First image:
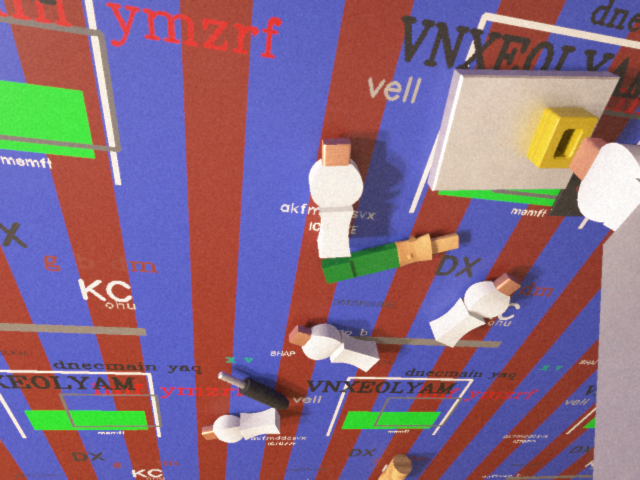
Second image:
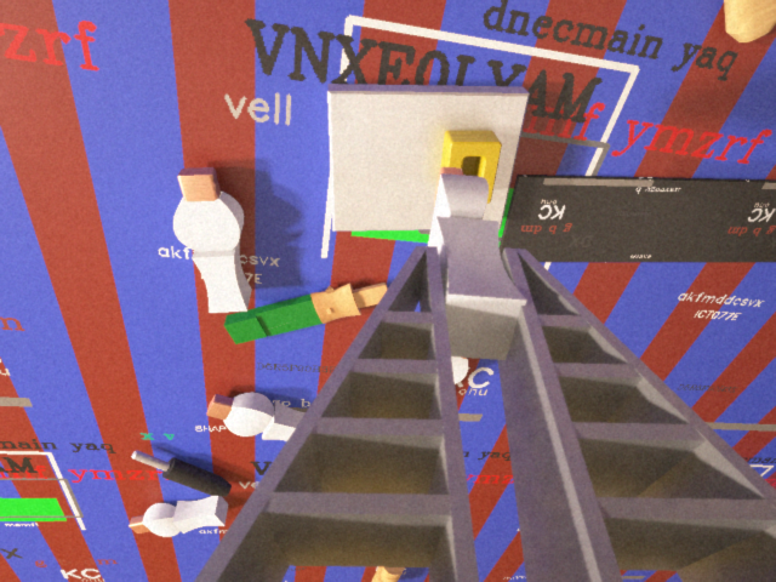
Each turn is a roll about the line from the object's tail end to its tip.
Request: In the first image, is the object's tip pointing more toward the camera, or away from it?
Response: Away

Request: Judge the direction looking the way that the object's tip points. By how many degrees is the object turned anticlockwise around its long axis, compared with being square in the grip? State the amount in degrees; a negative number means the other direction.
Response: -4
